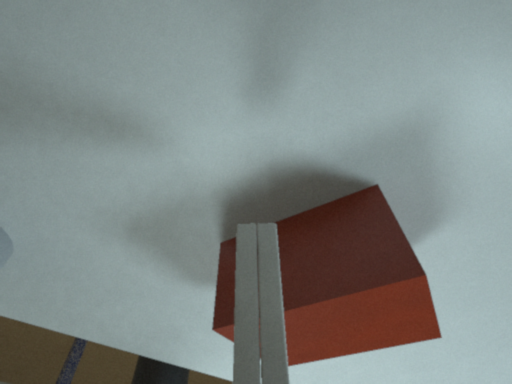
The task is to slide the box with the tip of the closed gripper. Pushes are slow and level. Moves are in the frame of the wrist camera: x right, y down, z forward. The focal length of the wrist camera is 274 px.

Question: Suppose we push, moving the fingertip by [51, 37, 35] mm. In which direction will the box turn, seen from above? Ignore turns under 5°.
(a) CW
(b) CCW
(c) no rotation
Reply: a

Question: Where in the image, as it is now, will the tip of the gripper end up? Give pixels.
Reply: [349, 289]

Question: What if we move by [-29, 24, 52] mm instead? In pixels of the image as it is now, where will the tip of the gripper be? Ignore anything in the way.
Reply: [208, 257]

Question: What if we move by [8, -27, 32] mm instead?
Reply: [271, 171]

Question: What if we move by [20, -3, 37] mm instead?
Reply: [293, 216]

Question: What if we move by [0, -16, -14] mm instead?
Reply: [256, 193]

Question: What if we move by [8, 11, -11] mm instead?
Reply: [277, 266]

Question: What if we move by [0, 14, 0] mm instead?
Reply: [256, 263]

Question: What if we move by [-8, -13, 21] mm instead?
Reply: [240, 198]
